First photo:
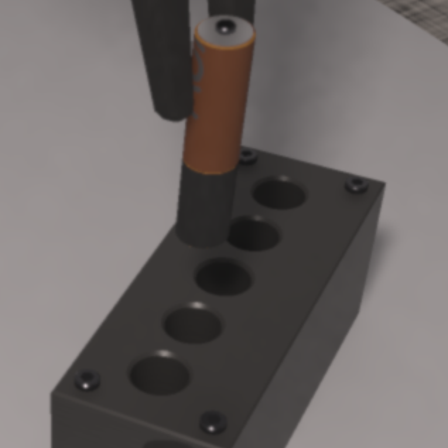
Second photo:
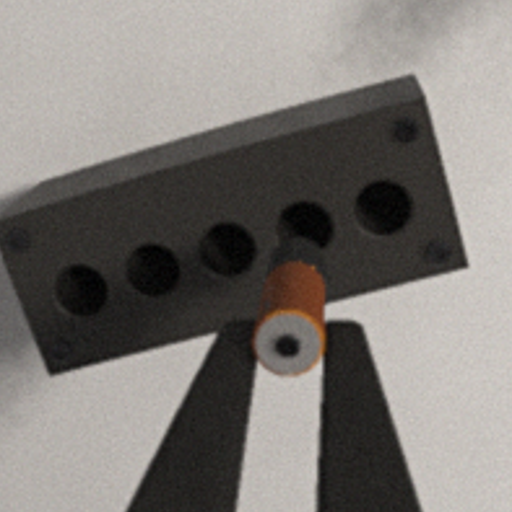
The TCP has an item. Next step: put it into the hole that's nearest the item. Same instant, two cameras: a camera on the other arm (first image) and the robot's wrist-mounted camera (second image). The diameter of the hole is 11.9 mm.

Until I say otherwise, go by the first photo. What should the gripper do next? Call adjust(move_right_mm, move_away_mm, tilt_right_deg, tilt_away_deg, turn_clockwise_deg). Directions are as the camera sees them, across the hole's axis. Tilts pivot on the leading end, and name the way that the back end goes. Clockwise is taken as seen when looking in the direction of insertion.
adjust(-0.1, 0.0, -1, 2, 0)
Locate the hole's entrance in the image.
(193, 322)
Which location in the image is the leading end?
(201, 232)
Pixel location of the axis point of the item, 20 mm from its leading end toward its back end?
(211, 147)
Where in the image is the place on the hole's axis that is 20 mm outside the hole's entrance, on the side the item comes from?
(200, 246)
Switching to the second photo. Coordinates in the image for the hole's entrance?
(303, 230)
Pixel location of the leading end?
(297, 263)
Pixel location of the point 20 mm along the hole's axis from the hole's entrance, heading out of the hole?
(299, 258)
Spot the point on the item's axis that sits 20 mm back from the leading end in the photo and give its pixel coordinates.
(294, 295)
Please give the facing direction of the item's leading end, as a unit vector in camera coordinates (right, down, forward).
[-0.02, -0.34, 0.94]
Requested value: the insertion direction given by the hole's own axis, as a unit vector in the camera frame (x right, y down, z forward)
[0.00, -0.37, 0.93]
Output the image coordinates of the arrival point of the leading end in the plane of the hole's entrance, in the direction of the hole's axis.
(303, 229)
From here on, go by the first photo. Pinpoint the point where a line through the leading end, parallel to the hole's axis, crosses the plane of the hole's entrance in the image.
(193, 323)
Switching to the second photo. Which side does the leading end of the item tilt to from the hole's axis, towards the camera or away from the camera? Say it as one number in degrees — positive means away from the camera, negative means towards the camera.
2.3
